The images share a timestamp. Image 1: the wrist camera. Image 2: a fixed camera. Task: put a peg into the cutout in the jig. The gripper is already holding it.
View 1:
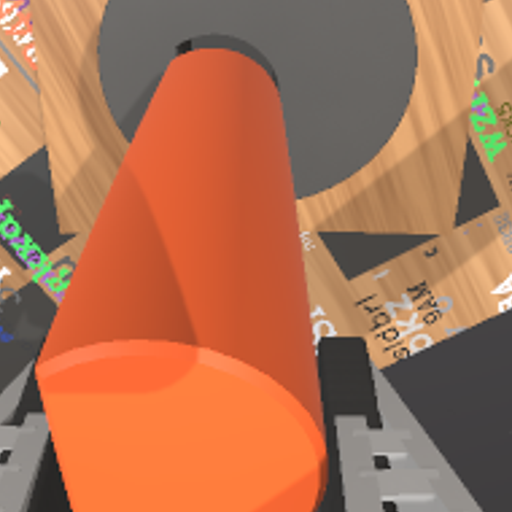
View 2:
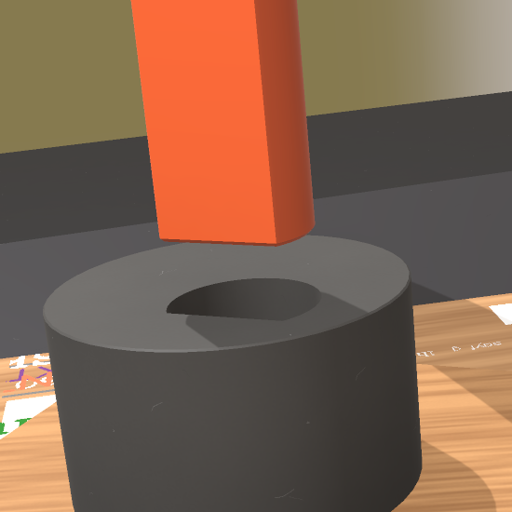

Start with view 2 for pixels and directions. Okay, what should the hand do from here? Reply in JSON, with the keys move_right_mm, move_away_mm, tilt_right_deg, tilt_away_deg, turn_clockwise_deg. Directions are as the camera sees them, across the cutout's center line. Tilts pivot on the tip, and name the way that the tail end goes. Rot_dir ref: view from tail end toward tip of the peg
{"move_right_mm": -0.3, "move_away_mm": -0.2, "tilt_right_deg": 0, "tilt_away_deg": 0, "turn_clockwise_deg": 0}
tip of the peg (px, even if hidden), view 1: (212, 113)
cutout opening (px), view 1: (215, 95)
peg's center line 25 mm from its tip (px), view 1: (207, 141)
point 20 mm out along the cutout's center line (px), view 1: (211, 114)
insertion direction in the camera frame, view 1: [0.02, -0.63, 0.77]
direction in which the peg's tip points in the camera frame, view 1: [0.01, -0.63, 0.77]
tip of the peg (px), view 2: (238, 233)
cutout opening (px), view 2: (244, 302)
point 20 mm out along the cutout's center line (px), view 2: (236, 226)
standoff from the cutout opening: 18 mm
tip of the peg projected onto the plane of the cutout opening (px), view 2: (245, 301)
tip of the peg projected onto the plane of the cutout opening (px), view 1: (216, 96)

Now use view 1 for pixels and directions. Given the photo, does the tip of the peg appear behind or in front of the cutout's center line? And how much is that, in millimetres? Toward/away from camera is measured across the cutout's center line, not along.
0 mm
